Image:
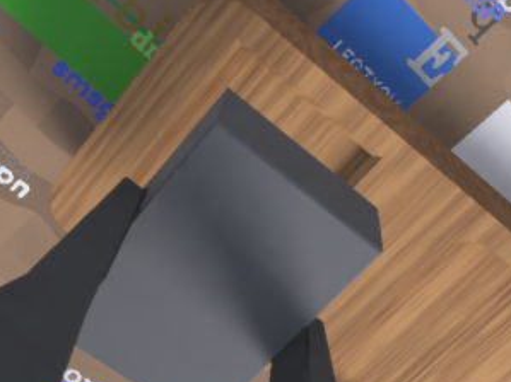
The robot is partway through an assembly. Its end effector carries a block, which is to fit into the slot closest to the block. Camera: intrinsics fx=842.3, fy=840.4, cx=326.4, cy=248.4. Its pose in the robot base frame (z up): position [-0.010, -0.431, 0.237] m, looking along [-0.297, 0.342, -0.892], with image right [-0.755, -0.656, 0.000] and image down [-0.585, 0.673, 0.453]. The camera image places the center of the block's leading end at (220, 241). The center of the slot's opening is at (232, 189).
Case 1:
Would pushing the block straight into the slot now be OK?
No. Shift the block 1 mm further from the camera. Then push it straight in.

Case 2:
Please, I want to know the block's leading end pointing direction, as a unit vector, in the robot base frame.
[0.01, -0.01, -1.00]

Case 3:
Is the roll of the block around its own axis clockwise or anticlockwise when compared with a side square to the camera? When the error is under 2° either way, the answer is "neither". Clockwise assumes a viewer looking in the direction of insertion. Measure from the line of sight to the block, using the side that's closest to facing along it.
Clockwise

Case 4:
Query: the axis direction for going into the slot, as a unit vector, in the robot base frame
[0.00, 0.00, -1.00]

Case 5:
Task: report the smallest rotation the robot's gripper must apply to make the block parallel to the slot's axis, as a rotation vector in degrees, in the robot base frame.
[0, 0, 0]

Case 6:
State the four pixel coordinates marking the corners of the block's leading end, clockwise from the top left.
(228, 89), (374, 207), (213, 369), (73, 274)

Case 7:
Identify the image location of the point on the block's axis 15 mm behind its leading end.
(212, 274)

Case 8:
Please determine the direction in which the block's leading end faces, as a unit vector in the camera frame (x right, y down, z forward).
[0.00, -0.46, 0.89]

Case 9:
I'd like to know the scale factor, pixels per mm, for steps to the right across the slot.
3.8

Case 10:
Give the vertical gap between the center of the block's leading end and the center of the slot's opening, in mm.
33

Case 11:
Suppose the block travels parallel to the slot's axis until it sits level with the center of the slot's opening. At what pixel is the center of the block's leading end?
(234, 185)
